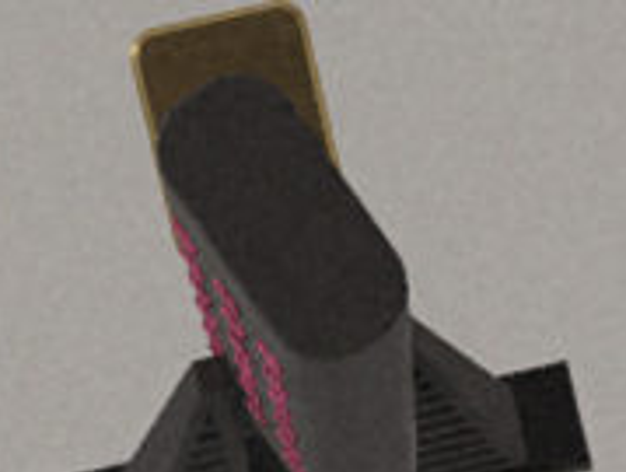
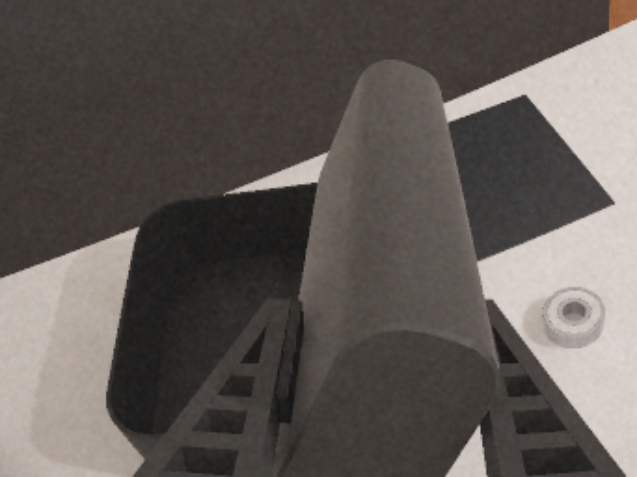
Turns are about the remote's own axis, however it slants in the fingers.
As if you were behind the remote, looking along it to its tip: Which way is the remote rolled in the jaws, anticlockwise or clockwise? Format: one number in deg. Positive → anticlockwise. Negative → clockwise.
-22
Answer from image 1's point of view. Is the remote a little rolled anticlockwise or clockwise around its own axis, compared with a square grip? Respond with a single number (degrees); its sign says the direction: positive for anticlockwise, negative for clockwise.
22
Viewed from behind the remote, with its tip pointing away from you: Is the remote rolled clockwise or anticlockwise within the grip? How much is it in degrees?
Clockwise, 22°
